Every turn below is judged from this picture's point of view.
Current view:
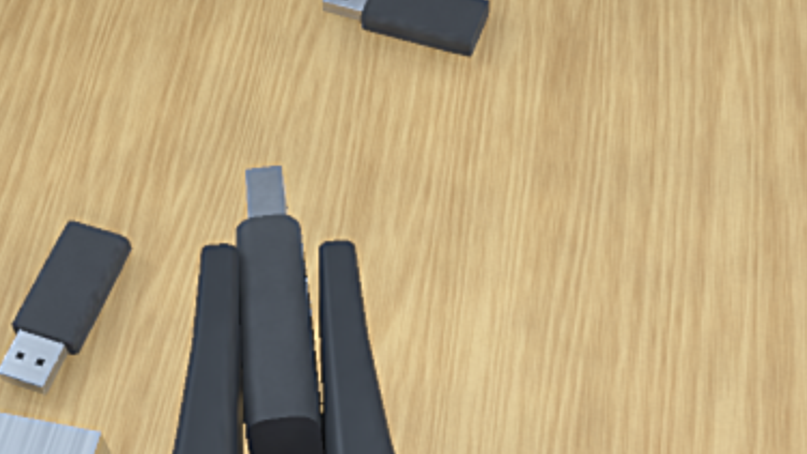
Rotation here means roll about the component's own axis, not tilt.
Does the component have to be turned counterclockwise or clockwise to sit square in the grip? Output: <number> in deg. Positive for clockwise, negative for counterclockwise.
4.8
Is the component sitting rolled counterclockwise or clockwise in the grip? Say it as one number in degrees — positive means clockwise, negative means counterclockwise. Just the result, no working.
-4.8
